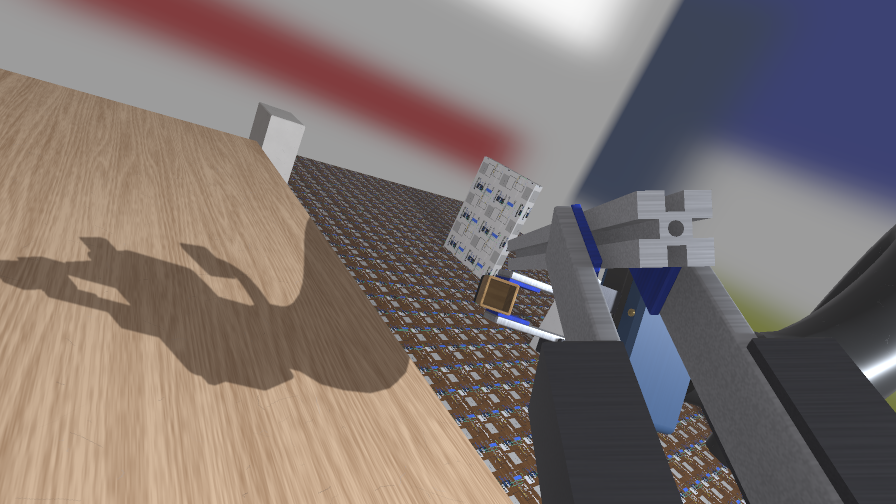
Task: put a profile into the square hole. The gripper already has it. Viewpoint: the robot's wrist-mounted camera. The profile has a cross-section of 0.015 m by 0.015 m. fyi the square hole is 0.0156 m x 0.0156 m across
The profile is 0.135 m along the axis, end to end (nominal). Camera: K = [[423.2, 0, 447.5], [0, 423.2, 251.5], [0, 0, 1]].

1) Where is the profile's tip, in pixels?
(522, 255)

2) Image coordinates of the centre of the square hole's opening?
(499, 295)

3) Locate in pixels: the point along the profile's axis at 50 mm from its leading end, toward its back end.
(550, 250)

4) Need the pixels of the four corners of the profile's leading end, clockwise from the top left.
(507, 240), (536, 240), (537, 269), (508, 270)

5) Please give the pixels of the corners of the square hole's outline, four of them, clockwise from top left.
(491, 278), (516, 286), (508, 313), (482, 304)

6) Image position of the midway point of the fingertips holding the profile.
(602, 231)

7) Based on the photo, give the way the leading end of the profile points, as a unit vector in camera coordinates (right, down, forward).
[-0.05, 0.05, 1.00]

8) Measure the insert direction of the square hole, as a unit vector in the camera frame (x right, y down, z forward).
[-0.05, 0.05, 1.00]

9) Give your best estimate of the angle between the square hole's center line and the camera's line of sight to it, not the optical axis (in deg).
10°

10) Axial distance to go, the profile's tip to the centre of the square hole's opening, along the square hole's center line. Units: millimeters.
Can't tell exactly from nearly end-on: probably 14 to 39 mm. A side view would help.

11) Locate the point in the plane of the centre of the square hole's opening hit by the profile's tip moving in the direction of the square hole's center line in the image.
(512, 256)

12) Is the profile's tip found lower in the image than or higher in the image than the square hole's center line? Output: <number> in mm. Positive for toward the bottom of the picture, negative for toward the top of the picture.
-22

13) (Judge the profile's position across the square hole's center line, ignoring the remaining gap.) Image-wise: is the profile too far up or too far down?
Too far up

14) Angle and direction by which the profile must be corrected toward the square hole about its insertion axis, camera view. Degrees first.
20° clockwise

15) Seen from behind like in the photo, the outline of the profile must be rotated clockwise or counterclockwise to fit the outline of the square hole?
clockwise

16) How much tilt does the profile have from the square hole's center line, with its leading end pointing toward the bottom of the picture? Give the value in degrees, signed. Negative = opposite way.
0

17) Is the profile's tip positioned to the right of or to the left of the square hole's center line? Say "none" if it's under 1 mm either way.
right

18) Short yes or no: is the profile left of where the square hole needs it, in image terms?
No
